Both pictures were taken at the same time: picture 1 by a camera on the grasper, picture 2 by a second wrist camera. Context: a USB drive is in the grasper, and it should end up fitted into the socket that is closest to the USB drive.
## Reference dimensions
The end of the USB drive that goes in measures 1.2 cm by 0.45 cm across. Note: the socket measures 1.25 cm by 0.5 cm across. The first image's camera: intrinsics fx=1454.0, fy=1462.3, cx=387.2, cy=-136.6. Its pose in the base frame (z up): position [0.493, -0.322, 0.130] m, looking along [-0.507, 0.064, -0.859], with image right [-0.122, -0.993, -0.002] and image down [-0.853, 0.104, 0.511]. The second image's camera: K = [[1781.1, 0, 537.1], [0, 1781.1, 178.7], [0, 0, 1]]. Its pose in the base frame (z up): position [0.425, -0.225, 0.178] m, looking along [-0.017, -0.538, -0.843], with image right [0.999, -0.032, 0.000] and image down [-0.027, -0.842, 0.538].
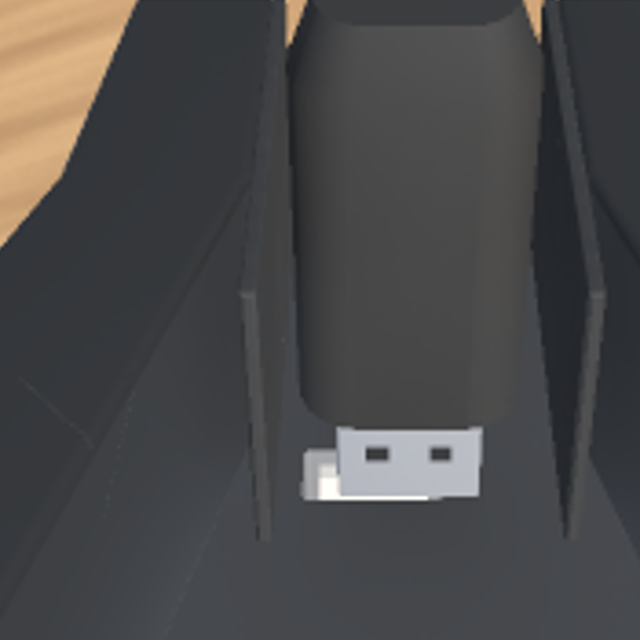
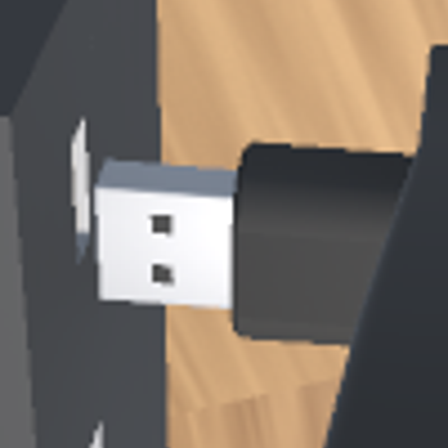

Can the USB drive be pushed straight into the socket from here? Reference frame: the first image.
Not yet. Shift the USB drive 2.9 mm left and 1.3 mm farther from the camera. Then guide it straight in.
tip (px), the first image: (407, 474)
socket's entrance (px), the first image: (374, 475)
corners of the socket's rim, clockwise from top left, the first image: (304, 450), (444, 450), (446, 500), (301, 500)
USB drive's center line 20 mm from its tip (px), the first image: (410, 311)
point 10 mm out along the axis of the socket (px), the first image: (373, 398)
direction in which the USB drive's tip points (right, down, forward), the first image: [0.00, 0.86, 0.51]
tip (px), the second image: (101, 229)
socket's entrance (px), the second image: (81, 191)
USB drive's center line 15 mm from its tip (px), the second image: (273, 243)
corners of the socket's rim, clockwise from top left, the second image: (84, 115), (90, 234), (78, 266), (71, 145)
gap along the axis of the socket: 1.9 mm
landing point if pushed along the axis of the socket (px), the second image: (79, 228)
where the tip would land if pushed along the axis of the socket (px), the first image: (407, 488)
